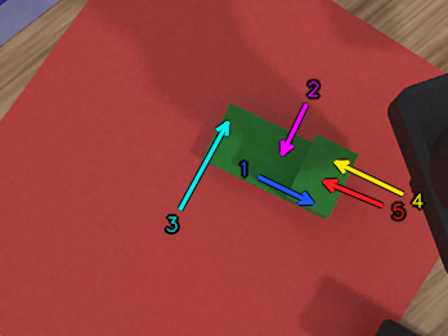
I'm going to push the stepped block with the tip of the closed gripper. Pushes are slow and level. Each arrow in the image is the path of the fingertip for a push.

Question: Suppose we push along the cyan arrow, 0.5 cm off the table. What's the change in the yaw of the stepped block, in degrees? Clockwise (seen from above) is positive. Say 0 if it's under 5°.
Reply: 29
